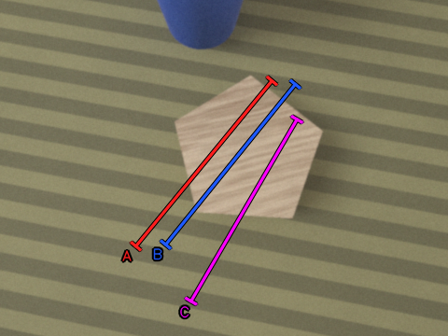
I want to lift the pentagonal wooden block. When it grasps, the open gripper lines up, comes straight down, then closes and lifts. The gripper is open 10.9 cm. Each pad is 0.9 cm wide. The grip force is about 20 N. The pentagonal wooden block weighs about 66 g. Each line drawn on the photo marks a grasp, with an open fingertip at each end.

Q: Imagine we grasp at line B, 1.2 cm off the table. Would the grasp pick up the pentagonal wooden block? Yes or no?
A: Yes
